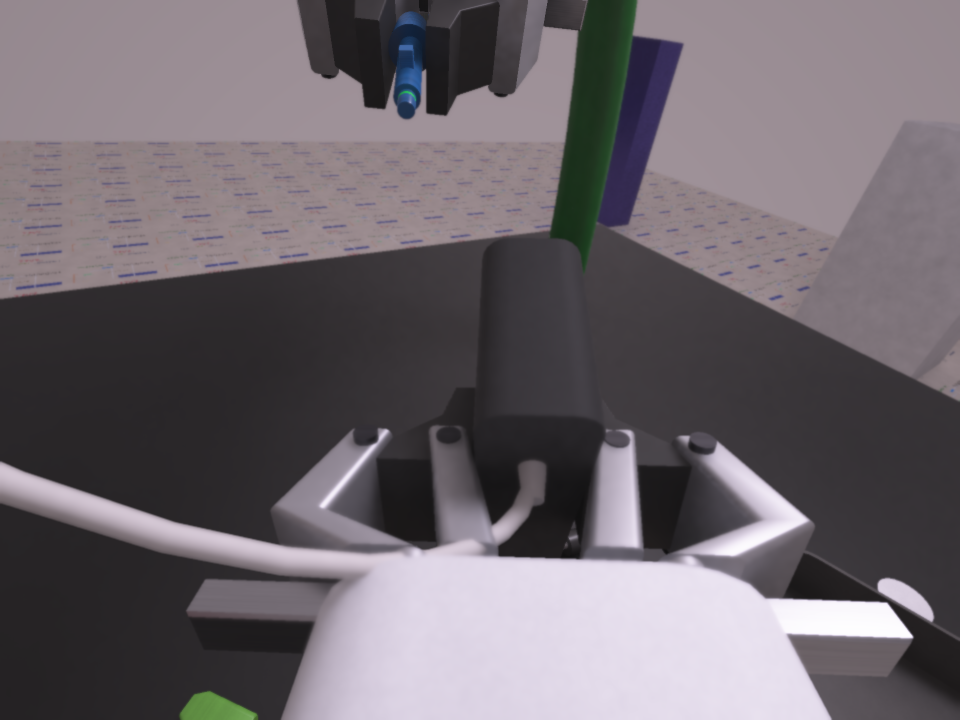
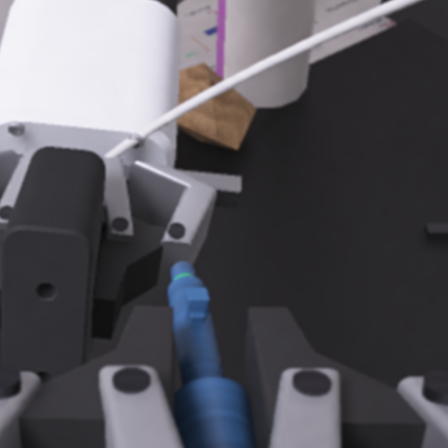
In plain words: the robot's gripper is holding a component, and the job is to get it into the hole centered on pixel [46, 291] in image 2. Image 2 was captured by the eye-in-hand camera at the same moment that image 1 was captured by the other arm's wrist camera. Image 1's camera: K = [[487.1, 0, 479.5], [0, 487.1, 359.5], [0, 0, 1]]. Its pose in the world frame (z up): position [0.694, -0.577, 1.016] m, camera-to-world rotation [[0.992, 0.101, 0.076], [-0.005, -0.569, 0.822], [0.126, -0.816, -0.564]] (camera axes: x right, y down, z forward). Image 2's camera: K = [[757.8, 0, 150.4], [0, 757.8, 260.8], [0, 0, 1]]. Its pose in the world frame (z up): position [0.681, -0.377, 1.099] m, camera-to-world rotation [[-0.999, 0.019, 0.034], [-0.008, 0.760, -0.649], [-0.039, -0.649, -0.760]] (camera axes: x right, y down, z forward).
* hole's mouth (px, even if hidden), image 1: [526, 296]
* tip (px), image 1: [406, 110]
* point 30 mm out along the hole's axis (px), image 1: [523, 215]
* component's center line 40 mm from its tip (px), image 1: [411, 41]
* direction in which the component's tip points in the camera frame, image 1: [0.06, 0.78, -0.62]
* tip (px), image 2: [182, 270]
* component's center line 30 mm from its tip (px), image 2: [204, 389]
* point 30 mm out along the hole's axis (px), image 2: [24, 382]
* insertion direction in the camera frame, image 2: [0.02, -0.54, 0.84]
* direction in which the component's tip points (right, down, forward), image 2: [-0.07, -0.54, 0.84]
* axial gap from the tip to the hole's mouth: 28.0 mm
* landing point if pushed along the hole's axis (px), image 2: [180, 195]
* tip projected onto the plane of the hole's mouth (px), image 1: [385, 182]
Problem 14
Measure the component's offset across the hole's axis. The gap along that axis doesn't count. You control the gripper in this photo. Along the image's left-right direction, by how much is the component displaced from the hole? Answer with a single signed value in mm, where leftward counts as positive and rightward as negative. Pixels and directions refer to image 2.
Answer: -25.8 mm
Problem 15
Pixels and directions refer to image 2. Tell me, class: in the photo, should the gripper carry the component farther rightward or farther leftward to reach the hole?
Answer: It should carry it farther leftward.
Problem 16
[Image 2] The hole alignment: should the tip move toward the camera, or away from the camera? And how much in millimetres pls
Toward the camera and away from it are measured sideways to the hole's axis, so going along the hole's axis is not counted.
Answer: away, 28.3 mm
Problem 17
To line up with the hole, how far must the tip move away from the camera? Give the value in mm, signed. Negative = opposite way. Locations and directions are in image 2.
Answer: 28.3
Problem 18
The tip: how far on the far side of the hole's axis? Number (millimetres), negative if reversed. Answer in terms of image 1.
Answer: -24.2
